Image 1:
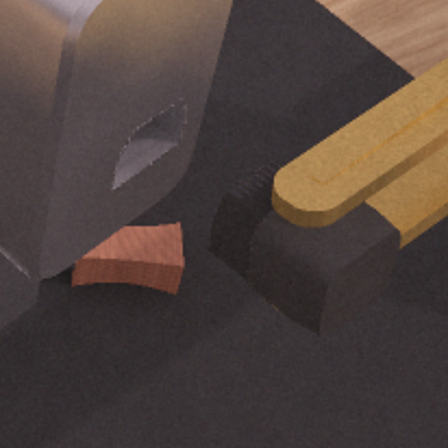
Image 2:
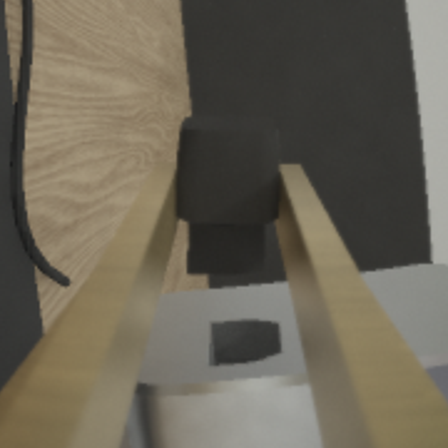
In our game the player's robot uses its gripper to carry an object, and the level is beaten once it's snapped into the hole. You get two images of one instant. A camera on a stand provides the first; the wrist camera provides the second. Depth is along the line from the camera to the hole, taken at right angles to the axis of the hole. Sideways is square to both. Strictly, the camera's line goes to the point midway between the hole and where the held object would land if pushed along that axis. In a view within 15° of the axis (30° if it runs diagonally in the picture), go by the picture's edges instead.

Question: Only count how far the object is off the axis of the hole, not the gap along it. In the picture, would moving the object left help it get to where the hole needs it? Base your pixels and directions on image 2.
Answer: No
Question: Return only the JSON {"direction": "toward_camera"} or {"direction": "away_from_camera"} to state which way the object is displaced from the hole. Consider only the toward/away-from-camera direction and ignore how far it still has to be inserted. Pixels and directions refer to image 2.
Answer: {"direction": "toward_camera"}
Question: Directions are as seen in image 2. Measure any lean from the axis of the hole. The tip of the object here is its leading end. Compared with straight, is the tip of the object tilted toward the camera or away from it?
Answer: The tip is tilted 3° toward the camera.
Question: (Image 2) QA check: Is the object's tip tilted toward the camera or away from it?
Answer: The tip is tilted 3° toward the camera.
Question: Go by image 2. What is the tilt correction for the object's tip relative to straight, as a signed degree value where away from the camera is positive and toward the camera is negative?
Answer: +3°
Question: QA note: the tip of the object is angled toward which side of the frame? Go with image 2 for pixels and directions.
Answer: Left
